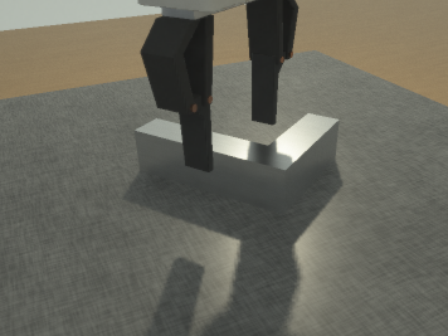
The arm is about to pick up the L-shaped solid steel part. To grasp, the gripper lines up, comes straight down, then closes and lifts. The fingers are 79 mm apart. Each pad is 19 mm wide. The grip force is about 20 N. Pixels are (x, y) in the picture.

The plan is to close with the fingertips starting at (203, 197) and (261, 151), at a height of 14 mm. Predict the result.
It's held firmly, and lifts cleanly.
